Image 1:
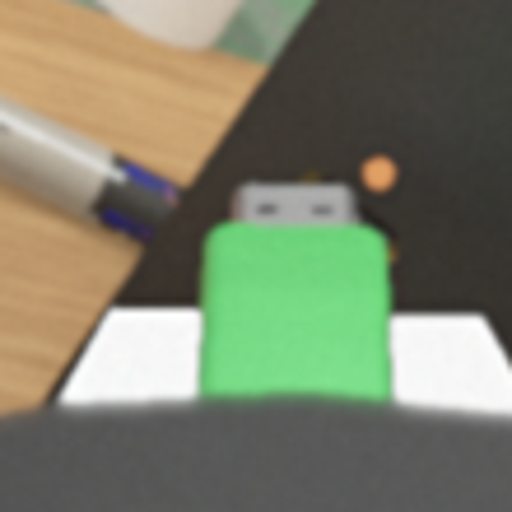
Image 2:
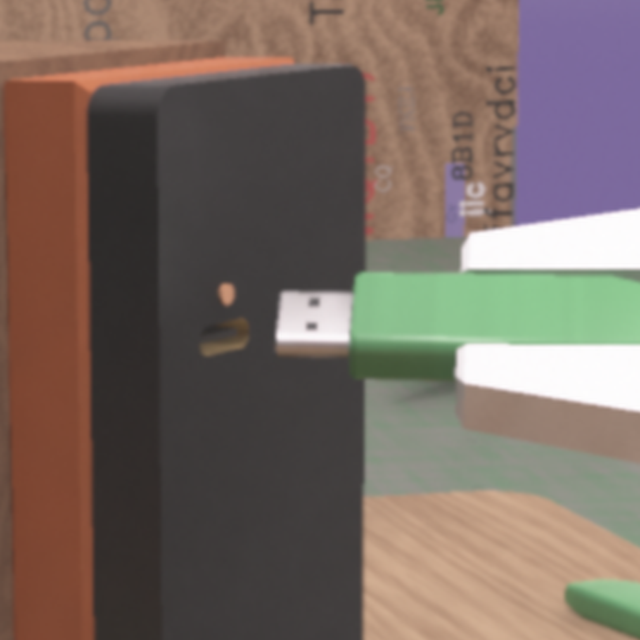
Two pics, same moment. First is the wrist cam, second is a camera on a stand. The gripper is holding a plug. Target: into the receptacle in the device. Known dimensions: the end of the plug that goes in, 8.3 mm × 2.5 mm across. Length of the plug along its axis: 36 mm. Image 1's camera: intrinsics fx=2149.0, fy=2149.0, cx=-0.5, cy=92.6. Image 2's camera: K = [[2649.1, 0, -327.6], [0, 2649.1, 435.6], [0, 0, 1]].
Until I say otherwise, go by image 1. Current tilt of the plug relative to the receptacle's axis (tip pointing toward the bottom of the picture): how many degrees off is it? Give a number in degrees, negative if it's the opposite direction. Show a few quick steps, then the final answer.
Tip at (294, 199)
20 mm back along its center line: (294, 376)
If it were straight, that would be at (162, 281)
The difference has a component of 84.0 px toward the bottom of the picture
At about 15.71 px/mm, that's 84.0 / 15.71 = 5.3 mm
Its back end leans asin(5.3 / 20) = 15° that way, so its tip points toward the top of the picture
Answer: -15
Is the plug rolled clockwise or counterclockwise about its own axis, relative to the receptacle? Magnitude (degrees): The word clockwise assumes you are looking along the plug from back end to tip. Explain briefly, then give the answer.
Across its tip, its midline runs from (234, 198) to (355, 200)
Matched to the receptacle, that would run from (242, 172) to (346, 225)
So it's rolled about 30° counterclockwise
Answer: 30° counterclockwise
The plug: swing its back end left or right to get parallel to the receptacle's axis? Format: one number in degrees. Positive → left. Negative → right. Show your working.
Tip at (294, 199)
20 mm back along its center line: (294, 376)
If it were straight, that would be at (162, 281)
The difference has a component of 119.7 px right
At about 15.44 px/mm, that's 119.7 / 15.44 = 7.8 mm
Its back end leans asin(7.8 / 20) = 23° that way, so its tip points left
Answer: 23
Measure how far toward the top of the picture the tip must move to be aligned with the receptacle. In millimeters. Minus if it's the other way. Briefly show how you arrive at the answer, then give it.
Tip at (294, 199), receptacle at (347, 217)
Gap along the axis ≈ 7.6 mm
Pushed straight in, it lands at (337, 172)
Its miss has a component of 42.2 px toward the top of the picture
Scale that way ≈ 13.51 px/mm
Offset = 42.2 / 13.51 = 3.1 mm
Answer: -3.1
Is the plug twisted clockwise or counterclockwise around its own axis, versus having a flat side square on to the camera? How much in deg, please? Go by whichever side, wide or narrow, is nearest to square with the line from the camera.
1° clockwise
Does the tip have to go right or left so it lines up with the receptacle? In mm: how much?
0.9 mm right
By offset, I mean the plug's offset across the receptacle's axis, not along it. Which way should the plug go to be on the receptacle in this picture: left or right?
right
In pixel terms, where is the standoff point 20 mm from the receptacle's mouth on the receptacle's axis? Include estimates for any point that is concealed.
(228, 297)
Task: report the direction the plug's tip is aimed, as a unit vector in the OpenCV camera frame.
[0.12, -0.49, 0.86]
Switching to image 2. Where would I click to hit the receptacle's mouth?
(224, 336)
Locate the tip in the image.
(277, 323)
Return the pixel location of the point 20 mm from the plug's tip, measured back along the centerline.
(497, 328)
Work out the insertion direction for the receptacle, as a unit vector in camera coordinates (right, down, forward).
[-0.70, -0.10, 0.70]
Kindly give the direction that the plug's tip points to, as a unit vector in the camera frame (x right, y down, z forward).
[-0.96, -0.03, 0.29]
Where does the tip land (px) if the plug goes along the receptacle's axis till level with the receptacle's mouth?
(210, 318)
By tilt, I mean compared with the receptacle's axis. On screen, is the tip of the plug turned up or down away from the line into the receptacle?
down
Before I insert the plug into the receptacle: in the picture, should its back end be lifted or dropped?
Dropped
